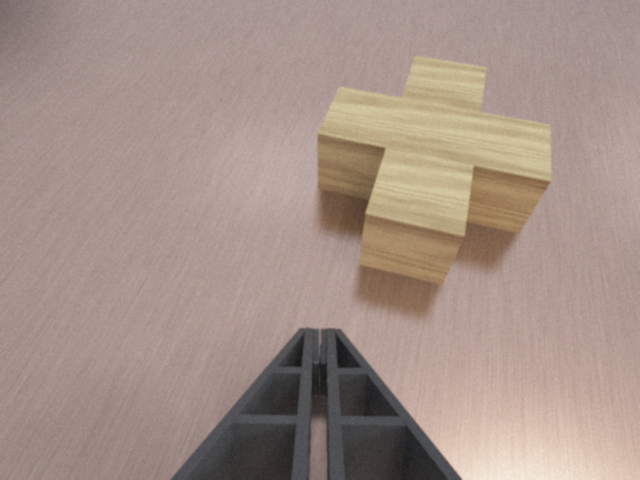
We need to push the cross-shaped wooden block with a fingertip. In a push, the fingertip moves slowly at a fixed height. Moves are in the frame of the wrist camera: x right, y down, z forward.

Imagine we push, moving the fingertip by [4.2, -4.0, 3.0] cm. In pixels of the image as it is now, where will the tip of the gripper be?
[438, 209]

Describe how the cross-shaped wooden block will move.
It slides, and turns counterclockwise by about 15° (seen from above).
